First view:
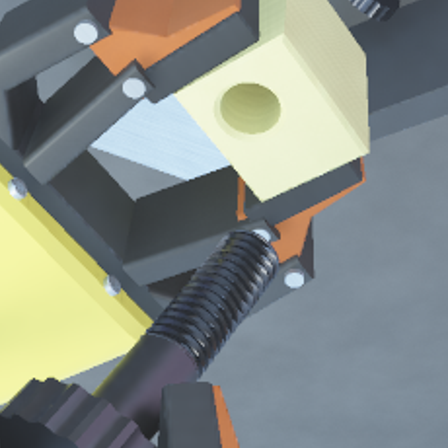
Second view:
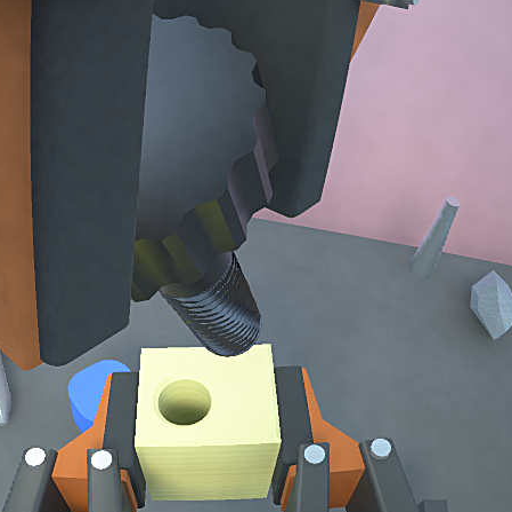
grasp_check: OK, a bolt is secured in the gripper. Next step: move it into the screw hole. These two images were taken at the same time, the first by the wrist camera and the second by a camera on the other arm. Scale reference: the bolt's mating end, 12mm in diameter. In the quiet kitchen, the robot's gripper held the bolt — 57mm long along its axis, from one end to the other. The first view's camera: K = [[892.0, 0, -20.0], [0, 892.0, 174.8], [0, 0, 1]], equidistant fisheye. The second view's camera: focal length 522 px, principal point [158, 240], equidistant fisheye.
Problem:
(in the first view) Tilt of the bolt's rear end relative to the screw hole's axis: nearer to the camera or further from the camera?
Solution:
further

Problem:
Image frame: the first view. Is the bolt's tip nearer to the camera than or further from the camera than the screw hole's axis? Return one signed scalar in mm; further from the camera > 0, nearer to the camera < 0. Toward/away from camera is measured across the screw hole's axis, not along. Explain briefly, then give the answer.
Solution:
The first view: tip at [252, 253], screw hole at [249, 112]
The second view: tip at [230, 326], screw hole at [184, 399]
Let g be the gap along the axis, d the offset away from the first view's camera, and s the offset to the right in the first view
s ≈ 4.4 mm
In the first view it looks 24.9 mm out along the axis: 0.57 g + 0.82 d - 0.02 s = 24.9
In the second view it looks 12.0 mm out along the axis: 0.5 g - 0.62 d + 0.6 s = 12.0
Solving: g = 30.3 mm, d = 9.4 mm
Answer: 9.4

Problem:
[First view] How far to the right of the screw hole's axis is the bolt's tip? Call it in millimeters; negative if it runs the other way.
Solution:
4.4

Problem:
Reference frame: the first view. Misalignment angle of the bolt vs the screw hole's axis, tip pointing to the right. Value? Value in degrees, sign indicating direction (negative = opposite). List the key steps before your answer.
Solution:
Tip at [252, 253]
30 mm back along its center line: [163, 366]
If it were straight, that would be at [230, 385]
The difference has a component of 69.6 px to the left
At about 6.27 px/mm, that's 69.6 / 6.27 = 11.1 mm
Its rear end leans asin(11.1 / 30) = 22° that way, so its tip points to the right
Answer: 22
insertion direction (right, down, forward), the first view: [0.32, -0.62, 0.71]
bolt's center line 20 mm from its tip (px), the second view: [203, 282]
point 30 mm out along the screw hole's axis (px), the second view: [176, 318]
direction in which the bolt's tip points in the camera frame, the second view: [0.31, 0.46, 0.83]
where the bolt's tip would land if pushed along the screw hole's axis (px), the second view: [227, 408]
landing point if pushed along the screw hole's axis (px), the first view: [266, 151]
